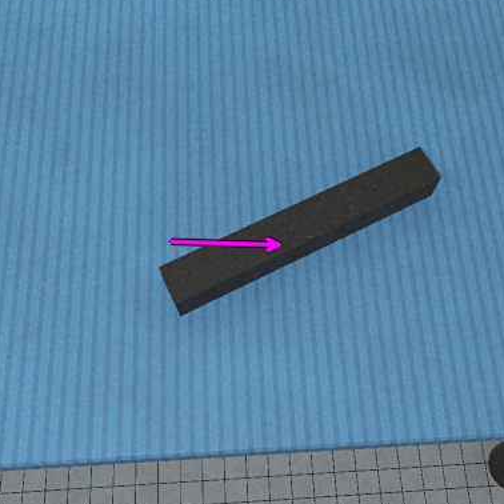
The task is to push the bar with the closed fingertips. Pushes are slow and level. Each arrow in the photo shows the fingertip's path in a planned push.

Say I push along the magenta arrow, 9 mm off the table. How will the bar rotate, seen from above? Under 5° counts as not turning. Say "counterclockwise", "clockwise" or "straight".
counterclockwise
